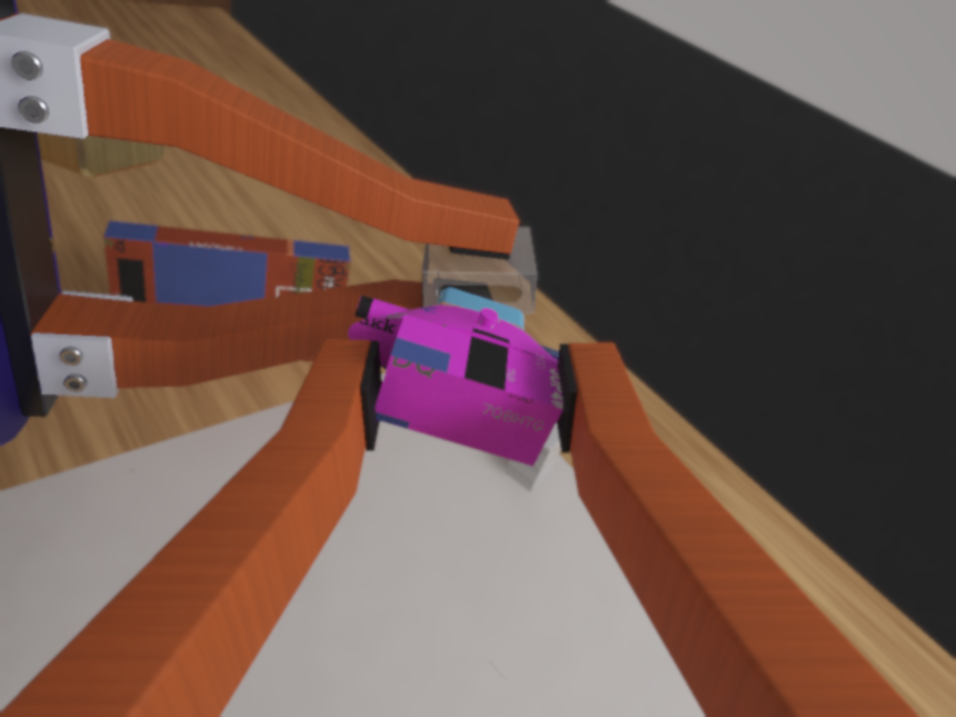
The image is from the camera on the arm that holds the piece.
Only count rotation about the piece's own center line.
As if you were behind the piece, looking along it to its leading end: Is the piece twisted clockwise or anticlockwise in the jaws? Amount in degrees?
17° clockwise
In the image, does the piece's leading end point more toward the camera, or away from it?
Away
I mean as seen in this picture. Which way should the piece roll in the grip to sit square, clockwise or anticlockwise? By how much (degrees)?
17° anticlockwise
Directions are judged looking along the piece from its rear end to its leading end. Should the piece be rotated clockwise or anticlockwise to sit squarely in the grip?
Anticlockwise
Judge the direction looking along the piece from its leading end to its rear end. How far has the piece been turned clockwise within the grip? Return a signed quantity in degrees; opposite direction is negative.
-17
